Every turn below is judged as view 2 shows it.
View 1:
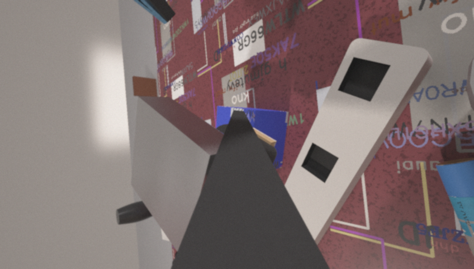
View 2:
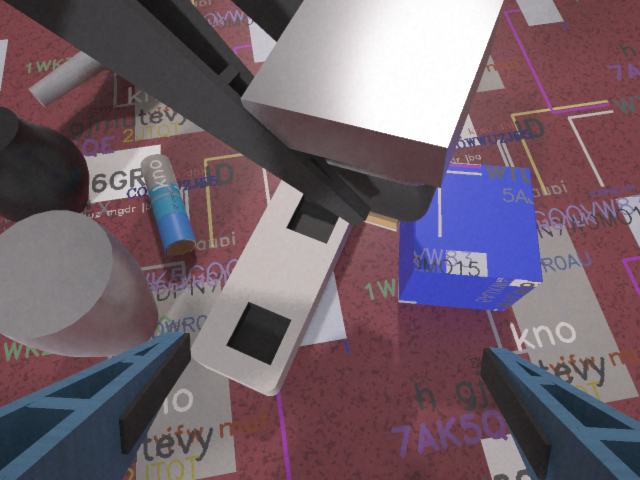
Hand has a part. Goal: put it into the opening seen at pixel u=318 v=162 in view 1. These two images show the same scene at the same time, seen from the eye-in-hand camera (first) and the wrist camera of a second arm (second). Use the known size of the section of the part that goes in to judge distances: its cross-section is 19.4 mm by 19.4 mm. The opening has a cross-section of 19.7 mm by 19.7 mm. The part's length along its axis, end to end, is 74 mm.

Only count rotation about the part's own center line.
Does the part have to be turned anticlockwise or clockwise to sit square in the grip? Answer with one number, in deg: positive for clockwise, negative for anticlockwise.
-2
